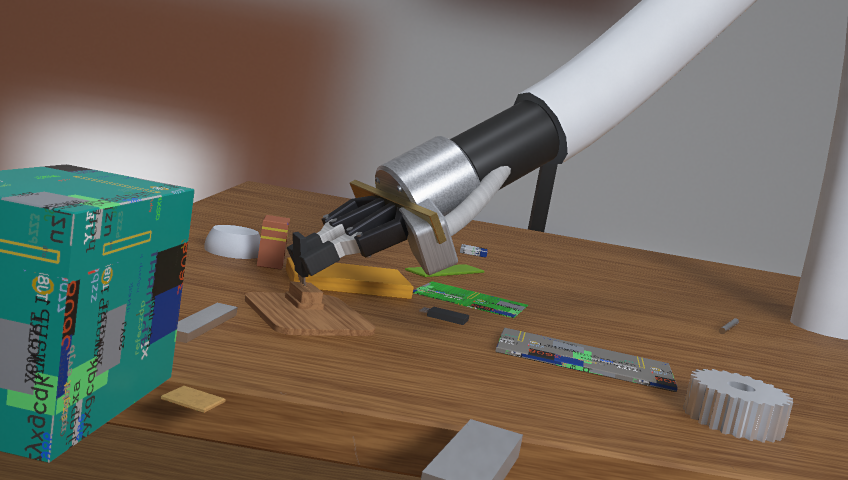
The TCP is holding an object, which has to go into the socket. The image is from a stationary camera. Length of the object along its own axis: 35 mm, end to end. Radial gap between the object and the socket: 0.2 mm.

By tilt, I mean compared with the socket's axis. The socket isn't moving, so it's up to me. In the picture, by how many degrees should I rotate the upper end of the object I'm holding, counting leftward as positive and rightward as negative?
-11.0°
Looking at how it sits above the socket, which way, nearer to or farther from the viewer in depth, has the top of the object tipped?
Toward the viewer
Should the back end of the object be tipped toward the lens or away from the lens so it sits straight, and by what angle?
Away from the lens, 8.8°
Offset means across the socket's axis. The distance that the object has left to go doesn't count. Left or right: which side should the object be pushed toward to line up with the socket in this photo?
right
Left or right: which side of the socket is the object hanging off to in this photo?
left
